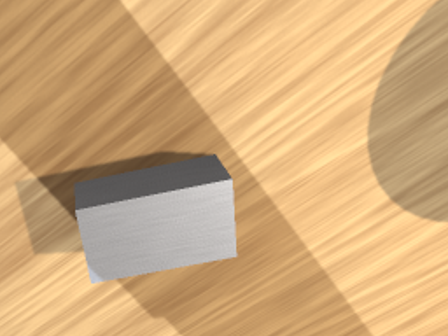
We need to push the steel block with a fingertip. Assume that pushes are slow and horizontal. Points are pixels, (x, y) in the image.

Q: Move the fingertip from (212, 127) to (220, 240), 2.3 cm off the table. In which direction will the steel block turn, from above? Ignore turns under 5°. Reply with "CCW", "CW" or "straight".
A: CW
